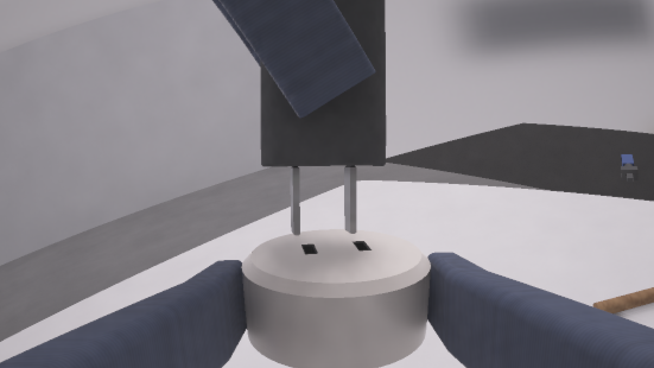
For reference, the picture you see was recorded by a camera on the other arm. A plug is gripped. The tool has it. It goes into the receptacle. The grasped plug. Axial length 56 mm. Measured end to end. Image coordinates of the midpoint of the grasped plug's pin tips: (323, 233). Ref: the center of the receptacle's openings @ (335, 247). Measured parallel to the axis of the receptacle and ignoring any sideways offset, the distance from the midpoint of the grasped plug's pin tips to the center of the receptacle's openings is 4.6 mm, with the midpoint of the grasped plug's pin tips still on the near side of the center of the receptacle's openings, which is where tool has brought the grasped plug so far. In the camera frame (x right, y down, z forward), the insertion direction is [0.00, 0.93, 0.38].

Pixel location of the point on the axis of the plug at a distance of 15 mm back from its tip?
(322, 167)
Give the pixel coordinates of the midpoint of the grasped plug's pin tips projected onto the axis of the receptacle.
(335, 228)
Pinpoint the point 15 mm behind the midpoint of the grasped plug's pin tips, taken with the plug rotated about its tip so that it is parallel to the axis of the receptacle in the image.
(322, 168)
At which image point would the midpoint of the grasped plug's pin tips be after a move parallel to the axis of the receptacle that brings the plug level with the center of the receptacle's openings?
(323, 252)
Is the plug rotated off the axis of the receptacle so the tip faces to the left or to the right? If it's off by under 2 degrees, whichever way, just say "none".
none
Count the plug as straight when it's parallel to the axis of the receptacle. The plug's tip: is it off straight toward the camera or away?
Toward, by 8°.
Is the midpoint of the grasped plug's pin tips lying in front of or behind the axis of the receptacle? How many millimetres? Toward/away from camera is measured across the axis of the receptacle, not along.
in front, 4 mm
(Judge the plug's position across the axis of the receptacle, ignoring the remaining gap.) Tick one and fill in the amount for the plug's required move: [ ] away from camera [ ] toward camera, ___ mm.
Away from camera, 4 mm
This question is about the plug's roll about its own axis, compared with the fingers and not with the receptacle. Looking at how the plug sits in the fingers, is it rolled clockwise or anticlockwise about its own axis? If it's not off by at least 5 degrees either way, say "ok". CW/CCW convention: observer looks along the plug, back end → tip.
ok
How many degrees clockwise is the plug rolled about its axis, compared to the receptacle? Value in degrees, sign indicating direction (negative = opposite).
0
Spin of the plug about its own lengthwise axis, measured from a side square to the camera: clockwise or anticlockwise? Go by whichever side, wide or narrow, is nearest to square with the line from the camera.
anticlockwise
